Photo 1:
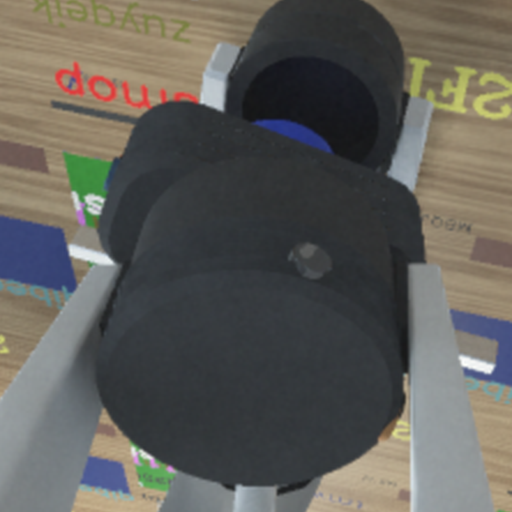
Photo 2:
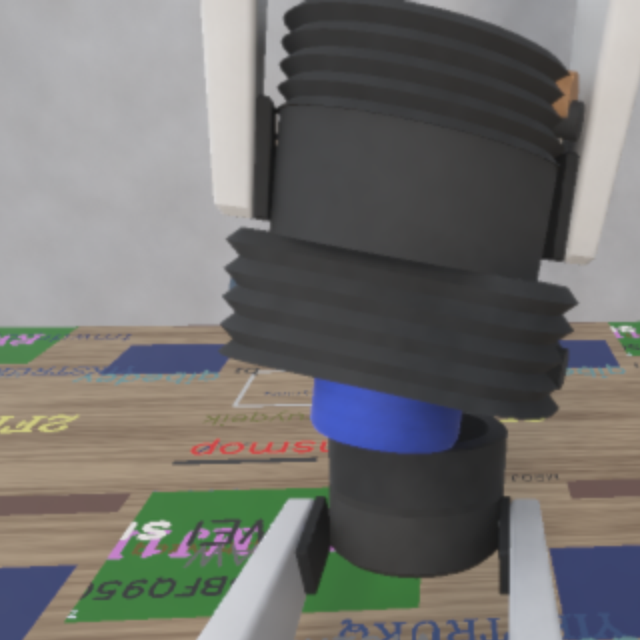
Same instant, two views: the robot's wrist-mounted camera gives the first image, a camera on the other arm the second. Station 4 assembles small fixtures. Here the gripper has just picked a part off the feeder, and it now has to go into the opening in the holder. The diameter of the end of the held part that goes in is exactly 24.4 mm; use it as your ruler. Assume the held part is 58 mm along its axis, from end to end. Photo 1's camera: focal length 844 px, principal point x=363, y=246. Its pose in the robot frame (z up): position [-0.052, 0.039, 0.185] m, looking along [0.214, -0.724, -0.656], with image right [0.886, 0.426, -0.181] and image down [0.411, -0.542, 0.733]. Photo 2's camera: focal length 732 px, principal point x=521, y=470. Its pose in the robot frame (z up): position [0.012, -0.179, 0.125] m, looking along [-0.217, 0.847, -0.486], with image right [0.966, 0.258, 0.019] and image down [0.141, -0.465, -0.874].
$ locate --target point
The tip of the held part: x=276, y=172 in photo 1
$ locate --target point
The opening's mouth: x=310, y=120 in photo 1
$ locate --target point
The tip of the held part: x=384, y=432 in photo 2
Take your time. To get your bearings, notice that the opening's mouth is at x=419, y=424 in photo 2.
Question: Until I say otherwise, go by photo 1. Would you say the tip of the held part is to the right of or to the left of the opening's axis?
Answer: Left

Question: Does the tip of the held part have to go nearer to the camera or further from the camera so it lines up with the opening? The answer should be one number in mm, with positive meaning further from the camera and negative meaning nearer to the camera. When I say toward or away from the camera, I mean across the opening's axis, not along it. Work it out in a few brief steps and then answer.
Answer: Photo 1: tip at x=276, y=172, opening at x=310, y=120
Photo 2: tip at x=384, y=432, opening at x=419, y=424
Let g be the gap along the axis, d the offset away from photo 1's camera, and s the offset to the right in photo 1
s ≈ -3.1 mm
In photo 1 it looks 11.5 mm out along the axis: 0.52 g + 0.86 d + 0.02 s = 11.5
In photo 2 it looks -1.6 mm out along the axis: 0.96 g - 0.26 d - 0.06 s = -1.6
Solving: g = 1.5 mm, d = 12.5 mm
Final answer: -12.5

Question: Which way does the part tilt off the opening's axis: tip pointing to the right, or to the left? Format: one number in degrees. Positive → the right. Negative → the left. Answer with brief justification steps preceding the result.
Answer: Tip at x=276, y=172
50 mm back along its center line: x=255, y=354
If it were straight, that would be at x=215, y=360
The difference has a component of 36.3 px to the right
At about 6.88 px/mm, that's 36.3 / 6.88 = 5.3 mm
Its back end leans asin(5.3 / 50) = 6° that way, so its tip points to the left
Final answer: -6

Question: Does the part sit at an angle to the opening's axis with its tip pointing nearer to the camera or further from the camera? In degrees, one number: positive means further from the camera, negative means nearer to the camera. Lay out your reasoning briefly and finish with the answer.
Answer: If it were straight, the part would be seen about 35° from end-on
It's seen about 32° from end-on
Its back end leans 35 - 32 = 3° nearer to the camera, so its tip points further from the camera
Final answer: 3

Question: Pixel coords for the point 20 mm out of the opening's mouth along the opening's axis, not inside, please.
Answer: x=292, y=180

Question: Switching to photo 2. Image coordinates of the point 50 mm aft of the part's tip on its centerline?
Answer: x=427, y=110

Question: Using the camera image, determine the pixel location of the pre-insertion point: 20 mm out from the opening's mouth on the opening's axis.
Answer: x=422, y=314

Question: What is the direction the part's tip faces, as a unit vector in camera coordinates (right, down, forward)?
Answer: [-0.18, 0.95, 0.26]

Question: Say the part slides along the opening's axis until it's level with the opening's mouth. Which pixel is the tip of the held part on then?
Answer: x=384, y=441

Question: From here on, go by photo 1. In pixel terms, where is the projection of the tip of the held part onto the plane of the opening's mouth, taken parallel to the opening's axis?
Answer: x=277, y=168
